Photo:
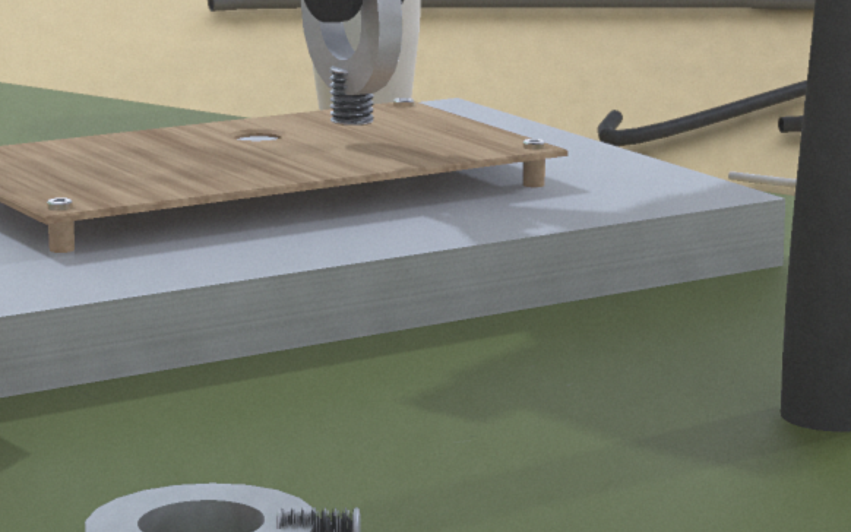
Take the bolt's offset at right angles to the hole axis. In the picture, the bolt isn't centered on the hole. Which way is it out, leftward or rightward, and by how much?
Rightward, 21 mm

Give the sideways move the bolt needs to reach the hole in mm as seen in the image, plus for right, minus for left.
-21 mm

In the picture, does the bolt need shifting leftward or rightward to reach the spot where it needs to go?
It needs shifting leftward.

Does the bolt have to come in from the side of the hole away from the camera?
No
